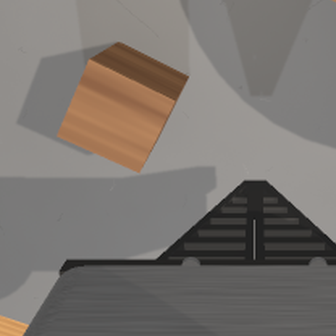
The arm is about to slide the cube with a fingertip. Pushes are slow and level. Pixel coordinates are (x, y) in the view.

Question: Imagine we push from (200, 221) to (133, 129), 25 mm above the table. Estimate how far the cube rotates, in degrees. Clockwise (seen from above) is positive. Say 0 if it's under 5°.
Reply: 18
